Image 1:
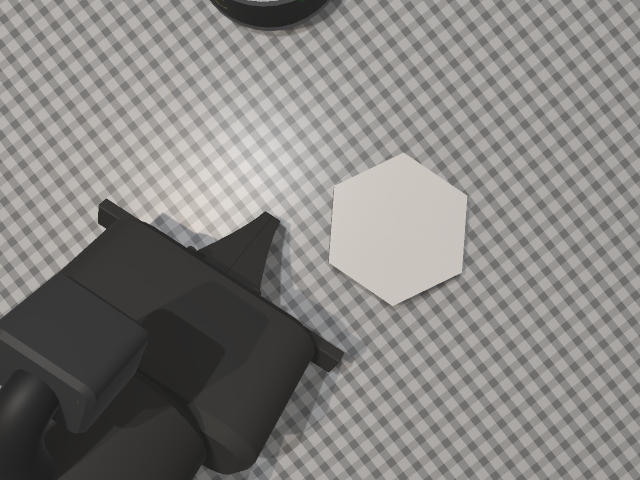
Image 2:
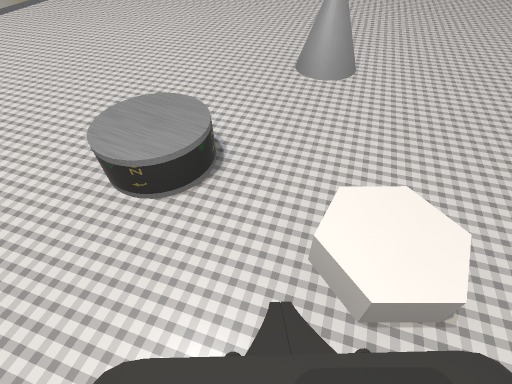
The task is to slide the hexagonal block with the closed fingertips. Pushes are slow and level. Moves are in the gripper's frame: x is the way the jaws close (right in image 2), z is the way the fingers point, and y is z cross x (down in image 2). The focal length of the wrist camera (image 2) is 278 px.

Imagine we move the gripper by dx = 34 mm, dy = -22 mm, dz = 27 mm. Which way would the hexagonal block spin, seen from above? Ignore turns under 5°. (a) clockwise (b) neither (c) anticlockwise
a

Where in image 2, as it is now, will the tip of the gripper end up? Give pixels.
(337, 243)
